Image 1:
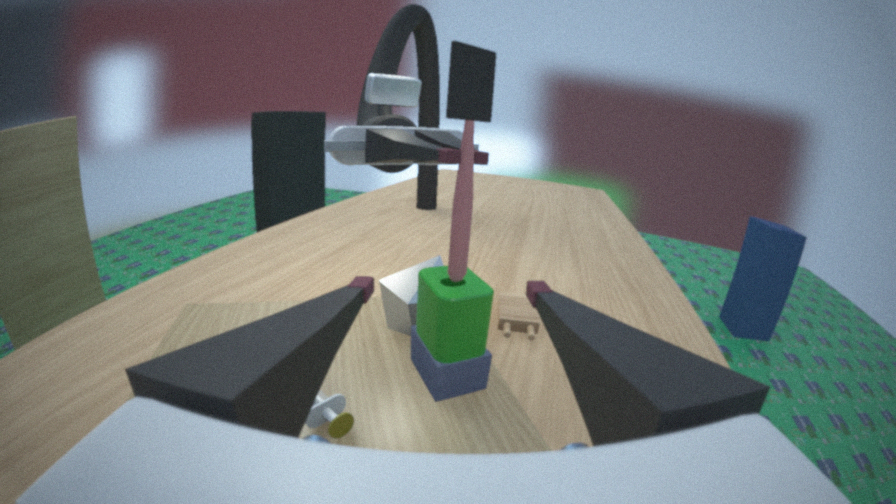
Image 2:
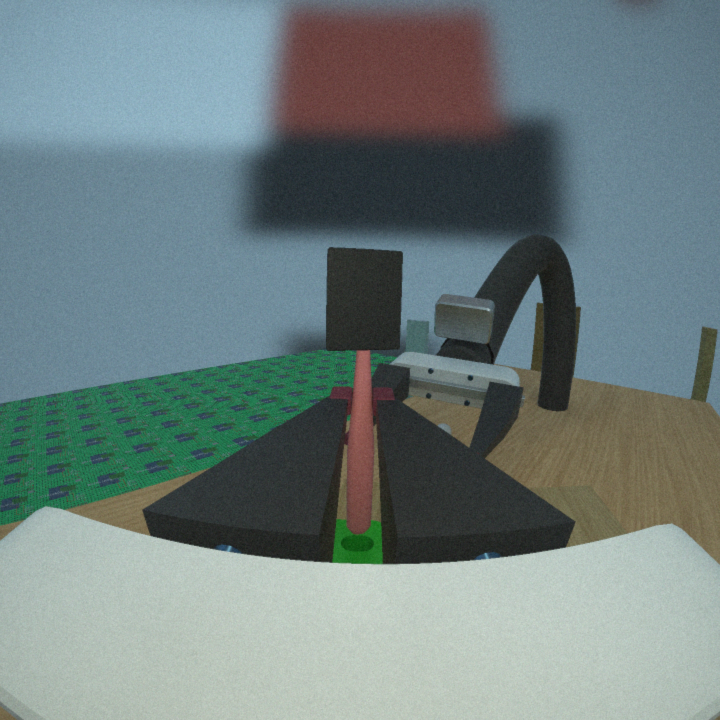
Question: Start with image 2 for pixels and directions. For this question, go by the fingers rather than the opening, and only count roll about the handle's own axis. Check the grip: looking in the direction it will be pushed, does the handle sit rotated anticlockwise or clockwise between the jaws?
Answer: It sits rotated anticlockwise between the jaws.

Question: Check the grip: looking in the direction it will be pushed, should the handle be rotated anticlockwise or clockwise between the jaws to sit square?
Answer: It should be rotated clockwise between the jaws.

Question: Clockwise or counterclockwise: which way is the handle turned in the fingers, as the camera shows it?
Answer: counterclockwise

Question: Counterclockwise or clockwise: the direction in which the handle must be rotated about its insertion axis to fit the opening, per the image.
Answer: clockwise

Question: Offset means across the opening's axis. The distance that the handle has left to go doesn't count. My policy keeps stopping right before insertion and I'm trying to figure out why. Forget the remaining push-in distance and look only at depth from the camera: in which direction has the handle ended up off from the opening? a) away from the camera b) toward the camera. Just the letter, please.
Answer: a

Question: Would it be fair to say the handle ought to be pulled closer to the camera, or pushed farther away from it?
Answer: pulled
